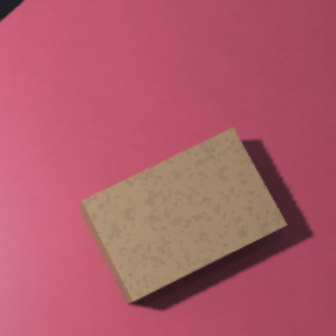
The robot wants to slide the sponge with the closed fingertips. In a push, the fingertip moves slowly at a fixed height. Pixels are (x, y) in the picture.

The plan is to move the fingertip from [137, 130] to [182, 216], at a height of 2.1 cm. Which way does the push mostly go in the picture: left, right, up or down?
down

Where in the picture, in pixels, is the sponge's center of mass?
[179, 217]

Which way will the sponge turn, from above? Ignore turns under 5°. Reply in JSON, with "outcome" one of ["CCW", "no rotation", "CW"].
{"outcome": "no rotation"}
